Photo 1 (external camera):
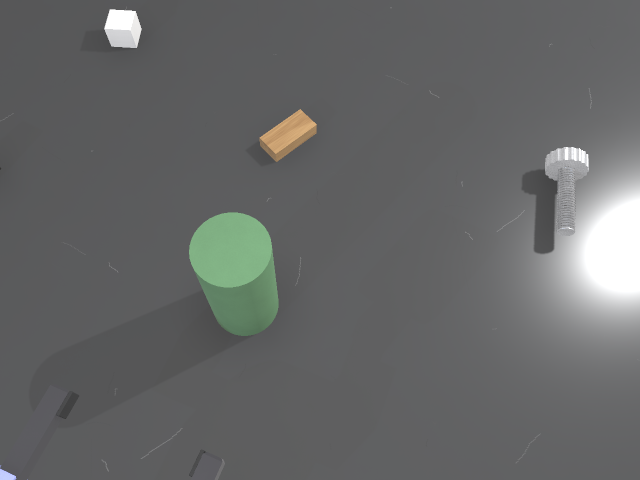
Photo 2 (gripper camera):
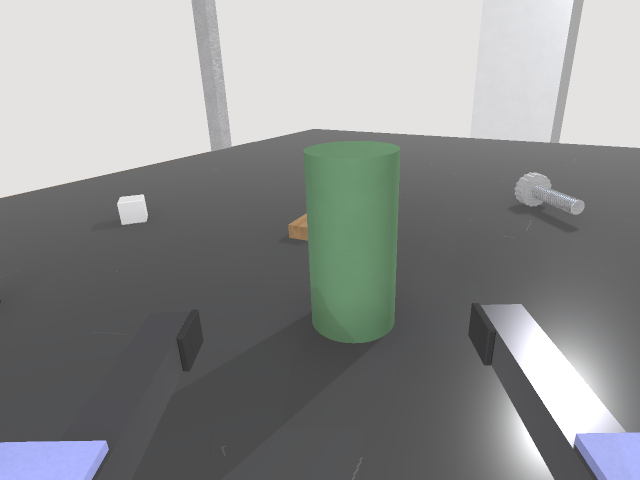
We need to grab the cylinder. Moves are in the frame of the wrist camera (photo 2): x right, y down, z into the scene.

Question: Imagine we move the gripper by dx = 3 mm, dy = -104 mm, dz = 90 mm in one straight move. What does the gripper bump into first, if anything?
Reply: Nothing

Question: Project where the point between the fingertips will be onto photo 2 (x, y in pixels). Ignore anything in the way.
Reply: [334, 107]

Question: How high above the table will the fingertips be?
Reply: 140 mm
